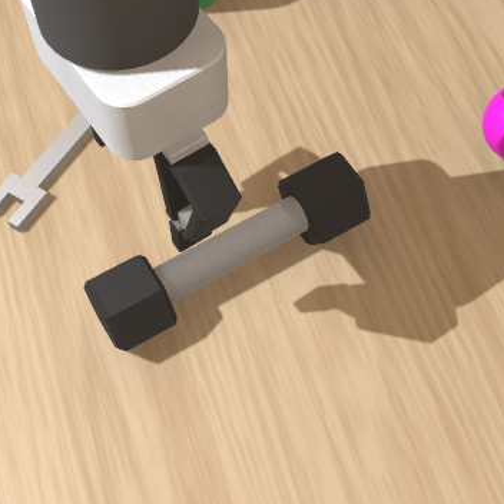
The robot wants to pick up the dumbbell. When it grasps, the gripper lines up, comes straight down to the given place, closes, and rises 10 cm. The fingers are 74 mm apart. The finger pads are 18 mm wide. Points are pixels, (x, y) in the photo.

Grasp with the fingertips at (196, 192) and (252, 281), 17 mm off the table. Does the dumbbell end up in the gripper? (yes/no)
yes
